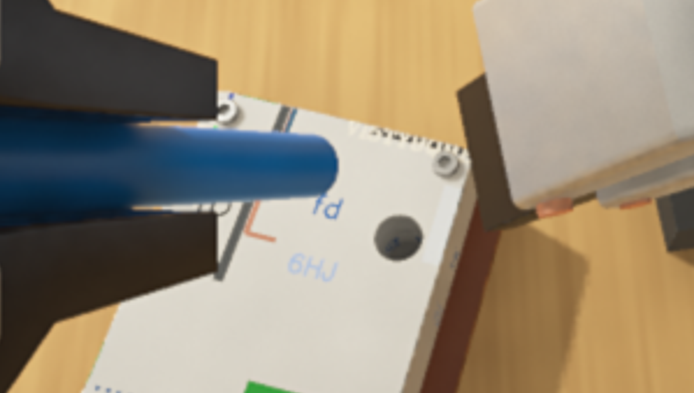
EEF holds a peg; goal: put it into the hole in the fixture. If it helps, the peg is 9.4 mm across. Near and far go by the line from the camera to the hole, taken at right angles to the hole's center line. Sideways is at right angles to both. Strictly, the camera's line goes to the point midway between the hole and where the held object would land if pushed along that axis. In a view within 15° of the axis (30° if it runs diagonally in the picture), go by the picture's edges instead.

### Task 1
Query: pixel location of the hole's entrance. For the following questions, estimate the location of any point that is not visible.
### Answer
(398, 237)
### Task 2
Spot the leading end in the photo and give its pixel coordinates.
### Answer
(311, 166)
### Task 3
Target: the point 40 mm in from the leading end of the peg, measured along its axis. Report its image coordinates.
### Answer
(96, 166)
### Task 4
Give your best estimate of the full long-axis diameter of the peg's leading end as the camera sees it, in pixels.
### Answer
64 px
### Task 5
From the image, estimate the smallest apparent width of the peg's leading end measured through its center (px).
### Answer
55 px
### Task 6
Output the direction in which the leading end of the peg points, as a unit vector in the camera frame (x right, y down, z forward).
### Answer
[0.33, 0.00, 0.94]
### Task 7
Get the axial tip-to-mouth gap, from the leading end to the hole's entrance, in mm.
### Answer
68.1 mm
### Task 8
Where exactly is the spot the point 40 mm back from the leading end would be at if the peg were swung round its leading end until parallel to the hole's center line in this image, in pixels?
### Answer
(227, 23)
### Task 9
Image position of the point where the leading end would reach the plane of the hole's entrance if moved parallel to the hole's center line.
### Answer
(381, 285)
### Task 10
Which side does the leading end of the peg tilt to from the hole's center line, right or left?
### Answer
Right
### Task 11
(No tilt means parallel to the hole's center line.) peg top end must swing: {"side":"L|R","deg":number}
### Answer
{"side":"R","deg":27.8}
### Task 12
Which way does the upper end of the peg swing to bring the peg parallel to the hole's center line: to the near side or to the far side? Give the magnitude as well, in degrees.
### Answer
Far side, 9.8°
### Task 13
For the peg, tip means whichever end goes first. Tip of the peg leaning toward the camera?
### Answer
No
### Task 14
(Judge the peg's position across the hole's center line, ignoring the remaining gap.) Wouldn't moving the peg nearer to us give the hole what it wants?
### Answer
No
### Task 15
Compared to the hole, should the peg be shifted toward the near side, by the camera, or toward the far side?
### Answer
Toward the far side, 7.9 mm.
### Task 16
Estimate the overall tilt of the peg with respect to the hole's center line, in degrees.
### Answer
29.4°
